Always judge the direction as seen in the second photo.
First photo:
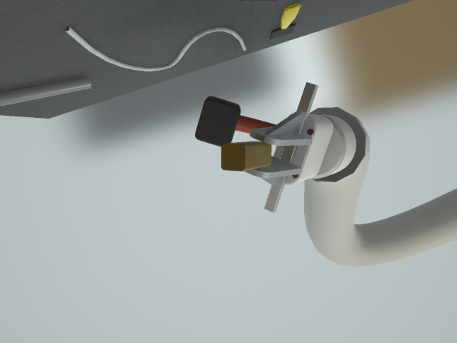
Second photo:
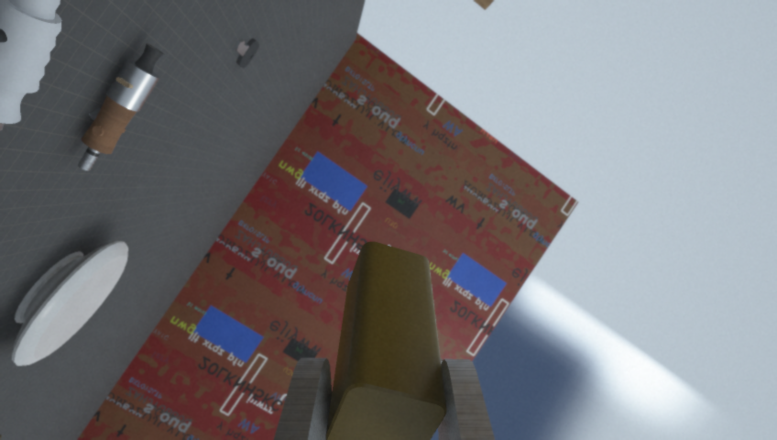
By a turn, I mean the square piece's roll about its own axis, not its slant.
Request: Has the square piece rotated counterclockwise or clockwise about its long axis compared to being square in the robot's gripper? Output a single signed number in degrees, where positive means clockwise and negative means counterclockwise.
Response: 18.2
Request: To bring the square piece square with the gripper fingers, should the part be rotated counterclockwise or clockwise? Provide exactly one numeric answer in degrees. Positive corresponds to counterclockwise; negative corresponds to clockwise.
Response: 18.2
